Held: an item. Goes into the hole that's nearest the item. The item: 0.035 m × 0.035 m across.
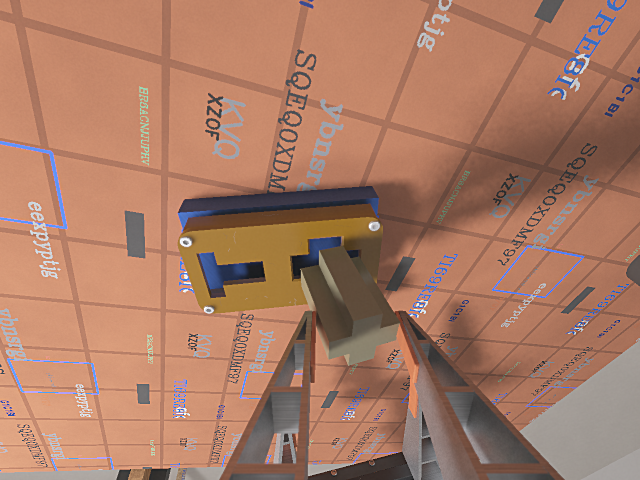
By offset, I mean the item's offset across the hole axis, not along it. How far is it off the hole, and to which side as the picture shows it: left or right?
2 mm to the right

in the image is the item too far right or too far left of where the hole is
too far right

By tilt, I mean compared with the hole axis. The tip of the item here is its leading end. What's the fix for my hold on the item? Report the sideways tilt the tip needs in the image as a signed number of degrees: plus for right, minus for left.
10°

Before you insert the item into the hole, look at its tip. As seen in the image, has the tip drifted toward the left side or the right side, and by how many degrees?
The left side, 10 degrees

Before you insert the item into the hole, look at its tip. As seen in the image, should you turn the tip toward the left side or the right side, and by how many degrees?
The right side, 10 degrees

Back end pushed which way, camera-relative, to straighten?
Toward the camera.
